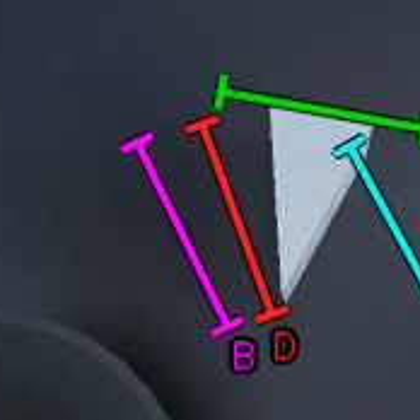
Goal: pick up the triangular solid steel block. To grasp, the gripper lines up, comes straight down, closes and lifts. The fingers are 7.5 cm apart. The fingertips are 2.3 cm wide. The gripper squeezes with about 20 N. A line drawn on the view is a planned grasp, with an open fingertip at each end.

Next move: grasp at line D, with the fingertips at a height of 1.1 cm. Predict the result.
It's held firmly, and lifts cleanly.
